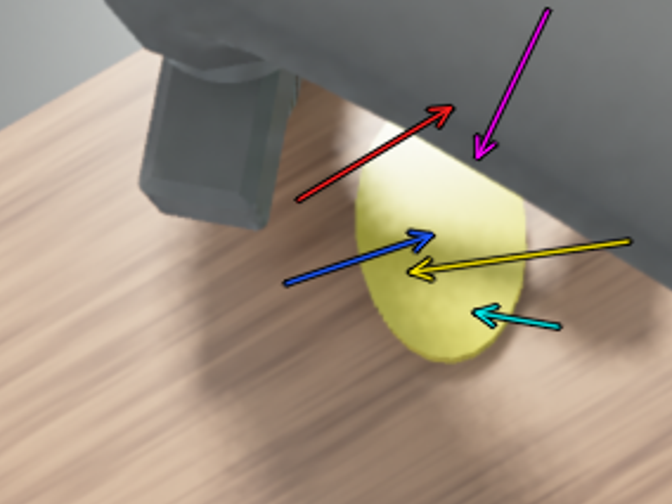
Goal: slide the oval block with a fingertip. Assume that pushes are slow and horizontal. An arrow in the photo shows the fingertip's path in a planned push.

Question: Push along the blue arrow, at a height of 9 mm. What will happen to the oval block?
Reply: It slides along with almost no turn.
